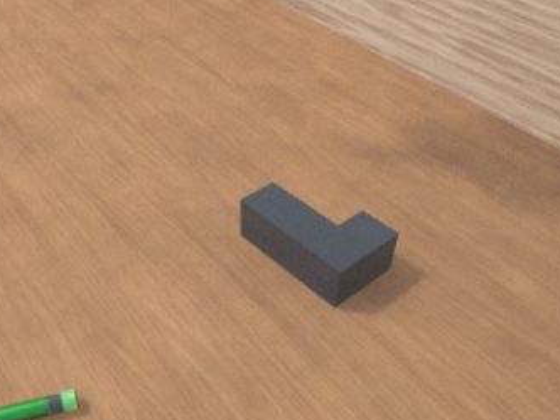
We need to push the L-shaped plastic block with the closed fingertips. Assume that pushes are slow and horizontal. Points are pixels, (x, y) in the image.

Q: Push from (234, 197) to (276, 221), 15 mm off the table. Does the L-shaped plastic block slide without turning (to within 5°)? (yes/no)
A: yes

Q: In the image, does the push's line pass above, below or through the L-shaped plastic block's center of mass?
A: Through it

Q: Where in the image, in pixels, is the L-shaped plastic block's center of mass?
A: (315, 243)

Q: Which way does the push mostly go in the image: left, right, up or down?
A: right
